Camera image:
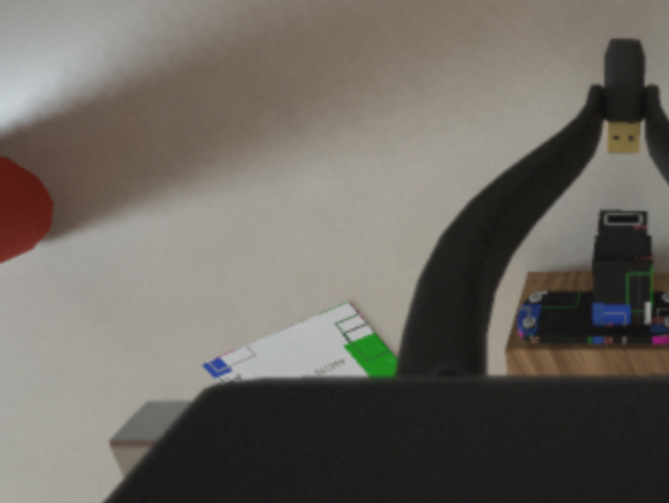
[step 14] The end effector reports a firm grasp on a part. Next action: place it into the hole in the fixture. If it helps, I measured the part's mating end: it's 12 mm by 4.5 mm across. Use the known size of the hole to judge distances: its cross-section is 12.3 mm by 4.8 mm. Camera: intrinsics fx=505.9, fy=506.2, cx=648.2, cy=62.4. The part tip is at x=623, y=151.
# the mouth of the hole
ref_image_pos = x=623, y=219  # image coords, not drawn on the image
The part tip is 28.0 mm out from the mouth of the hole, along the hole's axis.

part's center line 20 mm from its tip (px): x=624, y=98
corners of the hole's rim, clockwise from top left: x=607, y=215, x=639, y=215, x=639, y=223, x=606, y=222
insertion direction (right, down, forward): [-0.02, 0.95, 0.31]
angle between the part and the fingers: 99.0 degrees
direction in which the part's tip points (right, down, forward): [-0.02, 0.99, 0.16]

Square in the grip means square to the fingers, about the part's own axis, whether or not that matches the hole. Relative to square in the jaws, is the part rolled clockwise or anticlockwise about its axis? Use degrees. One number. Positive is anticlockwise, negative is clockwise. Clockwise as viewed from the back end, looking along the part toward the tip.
0.0

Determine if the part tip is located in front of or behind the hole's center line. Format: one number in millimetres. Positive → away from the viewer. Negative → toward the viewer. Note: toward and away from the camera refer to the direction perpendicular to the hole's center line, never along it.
2.0

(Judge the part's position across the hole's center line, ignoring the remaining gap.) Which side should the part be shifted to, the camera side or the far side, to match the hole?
The camera side, 2.0 mm.

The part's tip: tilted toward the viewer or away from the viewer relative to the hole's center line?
toward

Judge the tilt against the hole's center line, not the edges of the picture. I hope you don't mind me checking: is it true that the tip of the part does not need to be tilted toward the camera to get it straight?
Yes

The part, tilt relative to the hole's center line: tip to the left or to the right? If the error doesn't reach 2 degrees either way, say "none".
none
